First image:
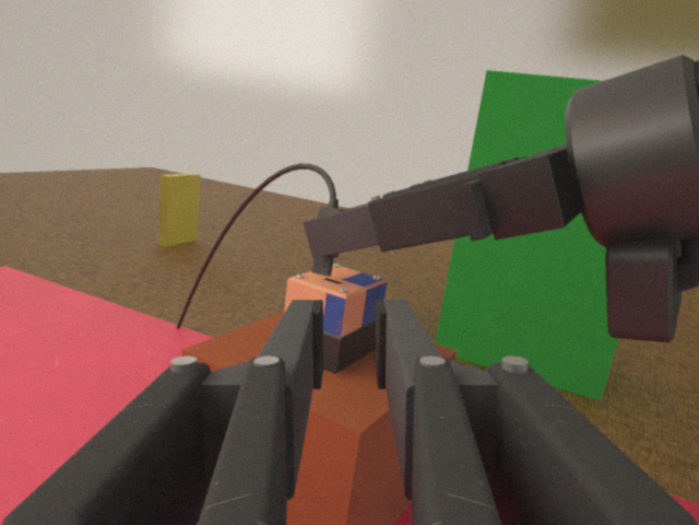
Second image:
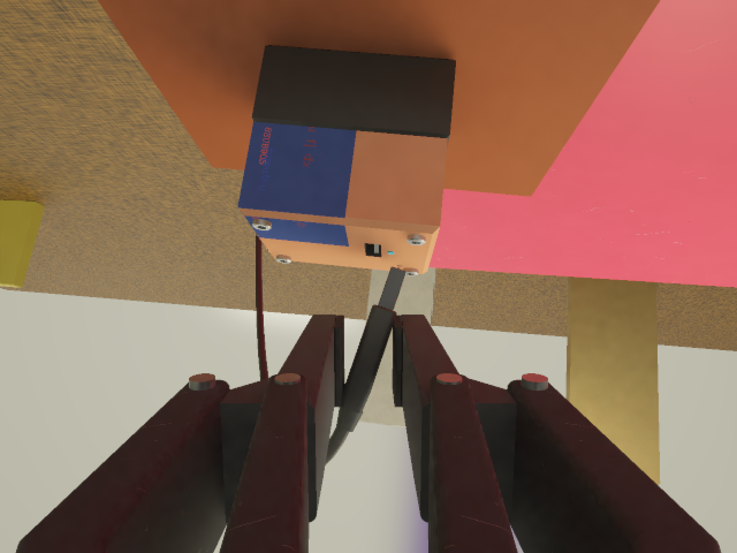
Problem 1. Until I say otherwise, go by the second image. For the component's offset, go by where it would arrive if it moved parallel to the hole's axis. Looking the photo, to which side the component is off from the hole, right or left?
Right
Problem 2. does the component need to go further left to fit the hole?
yes
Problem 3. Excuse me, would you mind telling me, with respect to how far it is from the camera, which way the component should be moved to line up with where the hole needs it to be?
Nearer the camera
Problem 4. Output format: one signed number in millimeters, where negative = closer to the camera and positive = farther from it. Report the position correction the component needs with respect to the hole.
-4
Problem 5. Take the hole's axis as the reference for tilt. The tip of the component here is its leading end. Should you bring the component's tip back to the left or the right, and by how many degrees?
The left, 13°
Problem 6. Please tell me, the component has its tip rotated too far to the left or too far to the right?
Too far to the right.
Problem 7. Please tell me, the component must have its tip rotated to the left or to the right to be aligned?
To the left.
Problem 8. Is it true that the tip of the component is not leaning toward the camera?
No
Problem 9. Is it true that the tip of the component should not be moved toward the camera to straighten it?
Yes
